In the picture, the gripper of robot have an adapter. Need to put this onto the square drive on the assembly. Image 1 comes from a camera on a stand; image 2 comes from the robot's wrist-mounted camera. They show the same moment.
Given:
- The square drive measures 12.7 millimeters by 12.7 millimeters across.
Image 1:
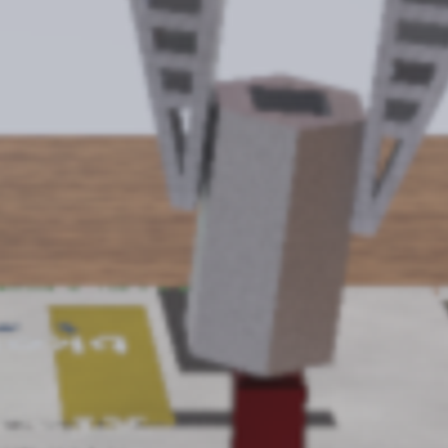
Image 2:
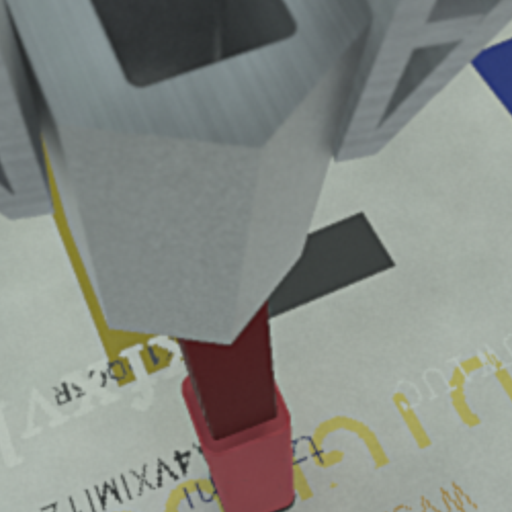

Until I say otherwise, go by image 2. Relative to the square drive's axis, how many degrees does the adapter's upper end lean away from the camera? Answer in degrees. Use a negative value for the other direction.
-7
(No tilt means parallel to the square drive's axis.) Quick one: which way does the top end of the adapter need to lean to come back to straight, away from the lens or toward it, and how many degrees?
Away from the lens, 7°
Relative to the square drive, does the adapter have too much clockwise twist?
No.
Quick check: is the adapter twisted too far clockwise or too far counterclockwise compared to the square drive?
counterclockwise
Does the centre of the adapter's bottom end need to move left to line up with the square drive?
no
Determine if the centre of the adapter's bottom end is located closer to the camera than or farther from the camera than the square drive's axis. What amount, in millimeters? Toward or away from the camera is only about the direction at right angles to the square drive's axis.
closer, 2.0 mm
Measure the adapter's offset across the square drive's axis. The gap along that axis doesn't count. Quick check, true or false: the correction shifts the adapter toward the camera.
False
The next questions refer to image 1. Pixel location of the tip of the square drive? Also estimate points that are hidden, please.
[270, 369]
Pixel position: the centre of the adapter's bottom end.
[258, 344]
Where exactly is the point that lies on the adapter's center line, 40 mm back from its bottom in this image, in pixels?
[287, 121]
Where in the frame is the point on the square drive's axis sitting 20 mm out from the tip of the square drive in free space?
[274, 255]
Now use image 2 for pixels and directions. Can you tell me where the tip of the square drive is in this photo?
[201, 244]
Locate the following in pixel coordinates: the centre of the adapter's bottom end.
[184, 241]
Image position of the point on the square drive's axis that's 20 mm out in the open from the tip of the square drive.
[180, 149]
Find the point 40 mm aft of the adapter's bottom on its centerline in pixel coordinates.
[183, 25]
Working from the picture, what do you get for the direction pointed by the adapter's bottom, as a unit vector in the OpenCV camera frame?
[0.00, 0.37, 0.93]
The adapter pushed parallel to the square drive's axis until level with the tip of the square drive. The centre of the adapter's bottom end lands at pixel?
[188, 261]
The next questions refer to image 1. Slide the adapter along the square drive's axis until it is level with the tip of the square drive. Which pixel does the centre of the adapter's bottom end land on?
[257, 371]
